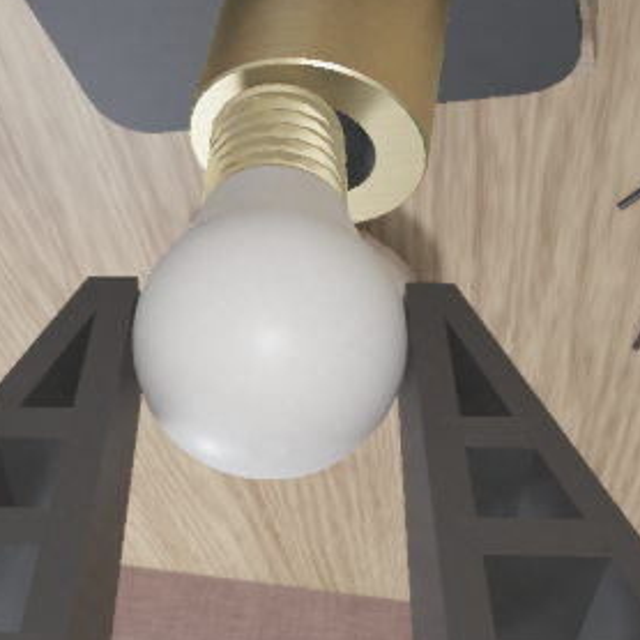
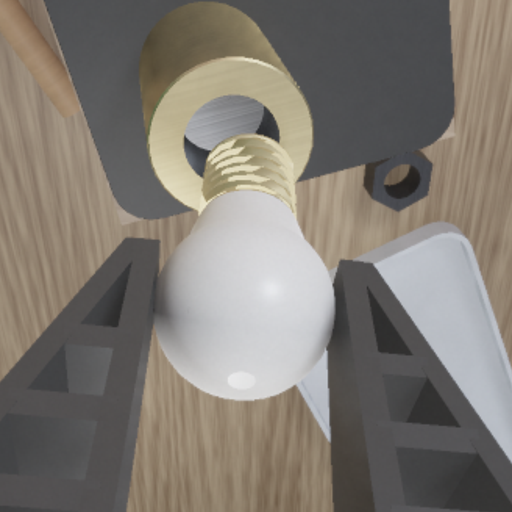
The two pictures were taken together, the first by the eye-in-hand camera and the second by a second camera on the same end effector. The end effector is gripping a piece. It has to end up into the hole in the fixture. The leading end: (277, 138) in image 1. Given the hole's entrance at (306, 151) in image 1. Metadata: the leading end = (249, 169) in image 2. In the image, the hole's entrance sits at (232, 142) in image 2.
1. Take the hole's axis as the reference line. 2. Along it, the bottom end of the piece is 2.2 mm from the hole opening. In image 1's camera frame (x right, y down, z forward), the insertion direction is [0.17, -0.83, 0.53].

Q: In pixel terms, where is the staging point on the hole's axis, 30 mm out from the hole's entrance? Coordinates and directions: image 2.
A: (260, 219)

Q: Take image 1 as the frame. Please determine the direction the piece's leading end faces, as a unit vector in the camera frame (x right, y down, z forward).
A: [0.02, -0.70, 0.72]

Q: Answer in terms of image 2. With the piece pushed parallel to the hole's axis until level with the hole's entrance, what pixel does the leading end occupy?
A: (247, 164)

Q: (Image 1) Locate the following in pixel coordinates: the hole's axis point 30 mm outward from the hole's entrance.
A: (263, 350)

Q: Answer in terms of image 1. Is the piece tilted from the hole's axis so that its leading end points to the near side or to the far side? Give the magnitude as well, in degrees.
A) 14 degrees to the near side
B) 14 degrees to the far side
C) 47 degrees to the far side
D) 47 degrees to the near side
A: B

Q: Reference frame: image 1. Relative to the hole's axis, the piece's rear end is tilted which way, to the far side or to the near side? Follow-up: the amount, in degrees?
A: Near side, 14 degrees

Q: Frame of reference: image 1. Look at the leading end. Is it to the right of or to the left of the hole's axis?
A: Left

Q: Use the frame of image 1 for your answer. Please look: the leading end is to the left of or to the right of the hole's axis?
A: Left

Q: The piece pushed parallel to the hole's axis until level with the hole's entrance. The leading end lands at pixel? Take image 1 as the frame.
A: (280, 124)

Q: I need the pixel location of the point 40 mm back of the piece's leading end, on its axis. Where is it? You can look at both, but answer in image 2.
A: (243, 334)

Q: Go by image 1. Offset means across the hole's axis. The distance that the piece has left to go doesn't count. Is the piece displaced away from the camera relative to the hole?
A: No
